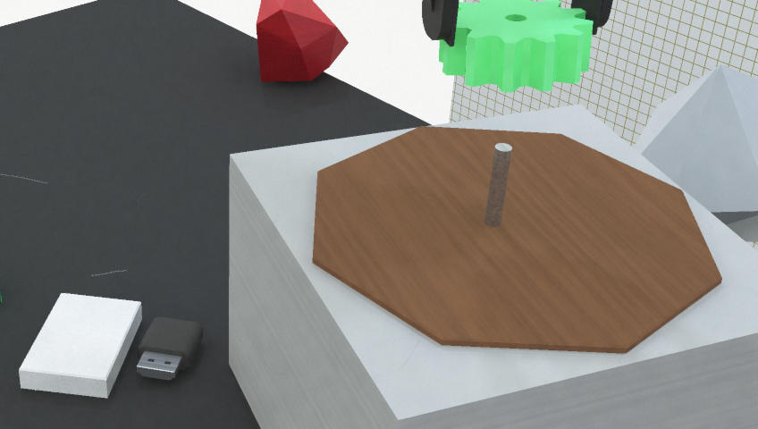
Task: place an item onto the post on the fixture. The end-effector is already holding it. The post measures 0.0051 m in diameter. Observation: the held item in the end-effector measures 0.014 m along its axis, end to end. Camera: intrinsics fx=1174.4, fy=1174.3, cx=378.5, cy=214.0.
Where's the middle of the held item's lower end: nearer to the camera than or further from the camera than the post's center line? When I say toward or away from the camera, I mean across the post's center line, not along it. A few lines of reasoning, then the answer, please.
Lower end at (513, 64), post at (503, 147)
Gap along the axis ≈ 25.8 mm
Pushed straight on, it lands at (501, 145)
Its miss has a component of 1.8 px further from the camera
Scale that way ≈ 1.61 px/mm
Offset = 1.8 / 1.61 = 1.1 mm
Final answer: further
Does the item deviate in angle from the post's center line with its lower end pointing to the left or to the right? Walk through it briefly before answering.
Lower end at (513, 64)
10 mm back along its center line: (515, 30)
If it were straight, that would be at (518, 31)
The difference has a component of 2.8 px to the left
At about 3.62 px/mm, that's 2.8 / 3.62 = 0.8 mm
Its upper end leans asin(0.8 / 10) = 5° that way, so its lower end points to the right
Final answer: right
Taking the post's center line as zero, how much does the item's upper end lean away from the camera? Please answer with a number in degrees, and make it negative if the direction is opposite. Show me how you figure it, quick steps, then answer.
If it were straight, the item would be seen about 66° from end-on
It's seen about 70° from end-on
Its upper end leans 70 - 66 = 4° further from the camera, so its lower end points nearer to the camera
Final answer: 4
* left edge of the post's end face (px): (494, 146)
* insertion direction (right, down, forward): [-0.07, 0.84, 0.53]
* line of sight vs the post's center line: 62°
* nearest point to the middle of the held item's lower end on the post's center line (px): (515, 66)
